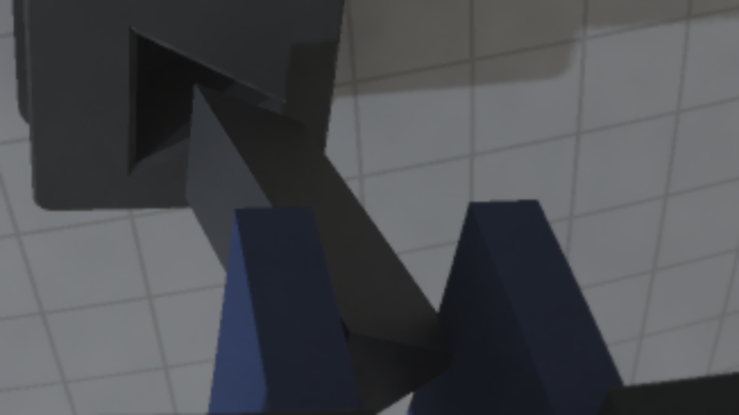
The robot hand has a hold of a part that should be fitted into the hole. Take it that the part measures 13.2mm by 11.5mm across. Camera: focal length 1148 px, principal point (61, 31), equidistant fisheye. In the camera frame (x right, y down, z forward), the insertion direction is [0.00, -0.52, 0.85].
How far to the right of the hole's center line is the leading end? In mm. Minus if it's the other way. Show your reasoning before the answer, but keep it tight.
Leading end at (228, 135), hole at (182, 104)
Gap along the axis ≈ 4.0 mm
Pushed straight in, it lands at (223, 110)
Its miss has a component of 39.0 px to the right
Scale that way ≈ 10.48 px/mm
Offset = 39.0 / 10.48 = 3.7 mm
=> 3.7
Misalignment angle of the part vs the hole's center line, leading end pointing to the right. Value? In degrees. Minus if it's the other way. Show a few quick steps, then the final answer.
Leading end at (228, 135)
30 mm back along its center line: (372, 367)
If it were straight, that would be at (274, 380)
The difference has a component of 100.6 px to the right
At about 13.52 px/mm, that's 100.6 / 13.52 = 7.4 mm
Its tail end leans asin(7.4 / 30) = 14° that way, so its leading end points to the left
=> -14
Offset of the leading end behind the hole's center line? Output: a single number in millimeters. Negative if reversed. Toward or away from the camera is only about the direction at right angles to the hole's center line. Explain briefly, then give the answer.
Leading end at (228, 135), hole at (182, 104)
Gap along the axis ≈ 4.0 mm
Pushed straight in, it lands at (223, 110)
Its miss has a component of 12.9 px away from the viewer
Scale that way ≈ 8.48 px/mm
Offset = 12.9 / 8.48 = 1.5 mm
=> 1.5
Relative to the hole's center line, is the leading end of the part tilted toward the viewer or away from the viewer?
Toward
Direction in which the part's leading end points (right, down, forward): [-0.25, -0.51, 0.82]
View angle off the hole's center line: 36°
